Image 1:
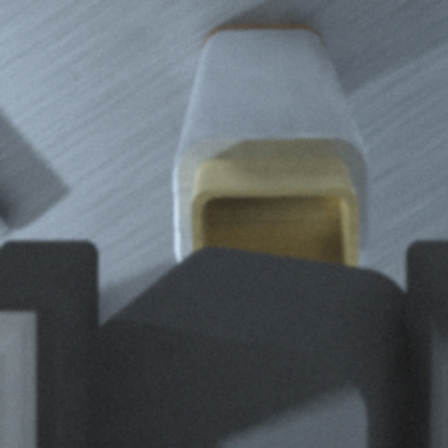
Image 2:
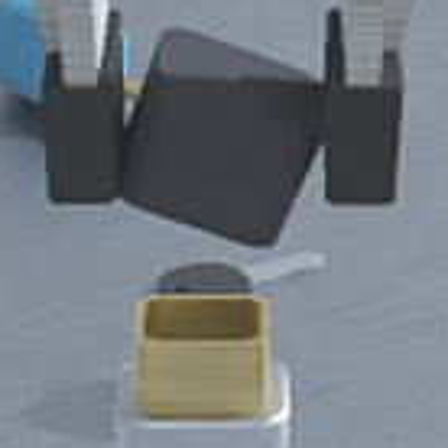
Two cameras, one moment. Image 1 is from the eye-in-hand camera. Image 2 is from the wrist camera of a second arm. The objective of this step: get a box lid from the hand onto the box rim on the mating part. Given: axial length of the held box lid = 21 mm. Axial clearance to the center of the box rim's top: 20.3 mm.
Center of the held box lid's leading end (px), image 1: [289, 353]
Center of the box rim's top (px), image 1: [275, 248]
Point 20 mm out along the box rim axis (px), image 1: [280, 321]
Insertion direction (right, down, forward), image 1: [0.00, -0.14, 0.99]
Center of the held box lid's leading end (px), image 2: [195, 195]
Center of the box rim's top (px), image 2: [202, 318]
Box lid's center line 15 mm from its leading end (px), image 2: [229, 114]
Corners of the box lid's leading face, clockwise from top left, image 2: [118, 136], [277, 192], [276, 257], [108, 199]
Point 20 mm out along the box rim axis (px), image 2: [201, 206]
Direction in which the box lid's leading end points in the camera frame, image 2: [-0.32, 0.75, 0.58]
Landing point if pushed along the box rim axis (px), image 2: [196, 308]
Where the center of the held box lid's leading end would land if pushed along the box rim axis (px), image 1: [283, 274]

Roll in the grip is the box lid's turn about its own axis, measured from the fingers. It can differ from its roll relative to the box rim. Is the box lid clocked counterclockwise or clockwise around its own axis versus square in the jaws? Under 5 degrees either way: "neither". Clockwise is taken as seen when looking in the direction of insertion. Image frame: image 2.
neither

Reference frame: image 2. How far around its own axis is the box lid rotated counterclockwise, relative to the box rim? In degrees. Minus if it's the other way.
-1

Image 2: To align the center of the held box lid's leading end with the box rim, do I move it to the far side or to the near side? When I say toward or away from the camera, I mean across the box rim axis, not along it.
Near side

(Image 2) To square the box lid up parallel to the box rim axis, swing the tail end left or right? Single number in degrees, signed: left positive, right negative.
21

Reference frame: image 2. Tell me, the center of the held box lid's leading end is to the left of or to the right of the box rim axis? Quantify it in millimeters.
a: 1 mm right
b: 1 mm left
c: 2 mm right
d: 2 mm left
b

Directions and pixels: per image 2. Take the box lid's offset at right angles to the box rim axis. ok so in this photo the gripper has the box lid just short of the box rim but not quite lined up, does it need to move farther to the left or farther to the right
farther to the right

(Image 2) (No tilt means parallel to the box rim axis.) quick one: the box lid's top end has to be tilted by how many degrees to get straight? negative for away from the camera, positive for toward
-4°

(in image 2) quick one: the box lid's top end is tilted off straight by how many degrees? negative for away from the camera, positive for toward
+4°

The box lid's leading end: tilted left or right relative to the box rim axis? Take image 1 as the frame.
Right
